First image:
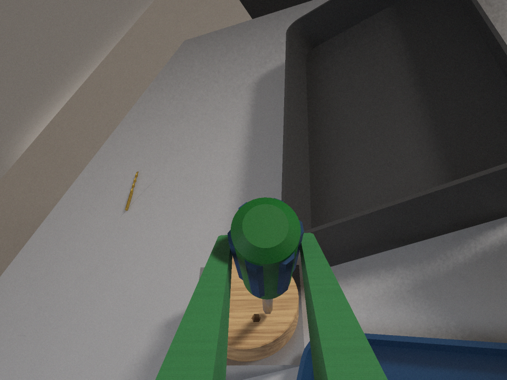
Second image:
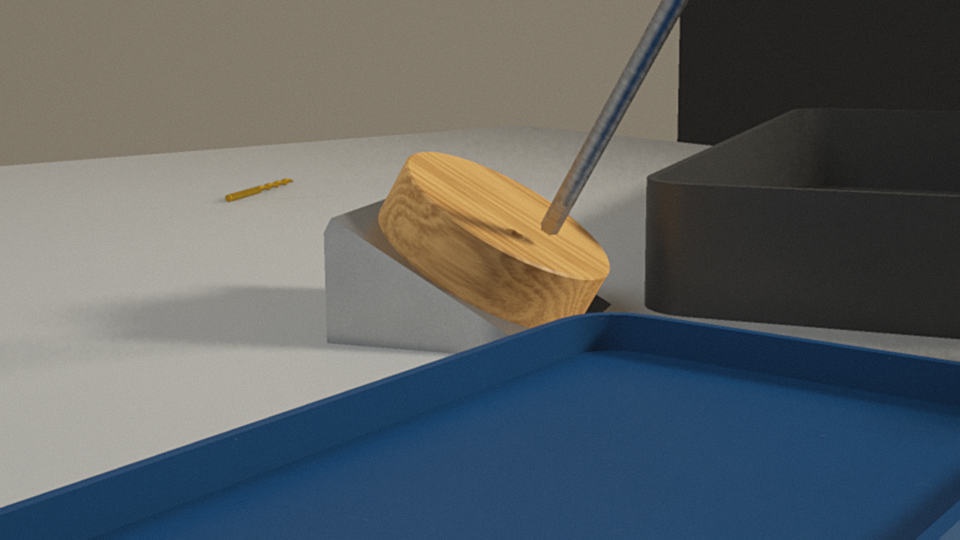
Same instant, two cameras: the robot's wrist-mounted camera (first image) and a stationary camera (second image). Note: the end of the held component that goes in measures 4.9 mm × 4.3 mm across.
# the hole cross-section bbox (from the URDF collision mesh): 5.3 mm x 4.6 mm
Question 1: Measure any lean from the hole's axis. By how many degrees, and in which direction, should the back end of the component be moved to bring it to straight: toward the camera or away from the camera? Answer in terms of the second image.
20°, away from the camera

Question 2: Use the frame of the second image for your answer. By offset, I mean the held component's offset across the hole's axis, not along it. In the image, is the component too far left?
No

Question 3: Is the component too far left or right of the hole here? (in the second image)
right
